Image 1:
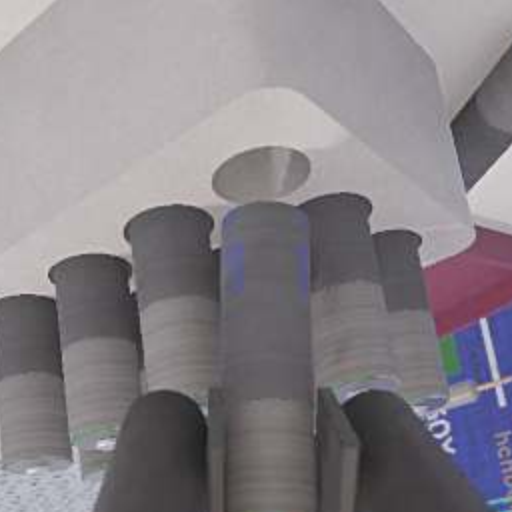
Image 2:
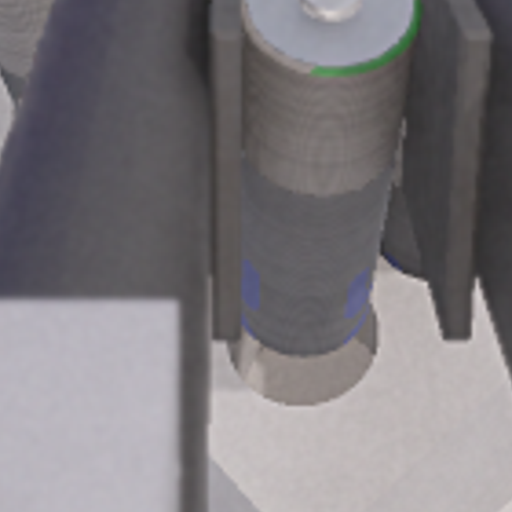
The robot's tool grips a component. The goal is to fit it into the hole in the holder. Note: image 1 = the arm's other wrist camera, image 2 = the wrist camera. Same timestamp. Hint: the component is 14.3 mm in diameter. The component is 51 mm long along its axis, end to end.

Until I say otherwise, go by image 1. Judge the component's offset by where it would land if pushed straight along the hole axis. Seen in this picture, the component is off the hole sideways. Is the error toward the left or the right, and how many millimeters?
Toward the left, 1 mm
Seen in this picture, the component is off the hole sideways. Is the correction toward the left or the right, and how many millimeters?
Toward the right, 1 mm
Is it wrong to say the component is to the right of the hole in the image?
Yes
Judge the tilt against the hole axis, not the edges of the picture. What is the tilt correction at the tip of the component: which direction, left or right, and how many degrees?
Left, 8°
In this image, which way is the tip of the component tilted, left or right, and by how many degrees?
Right, 8 degrees
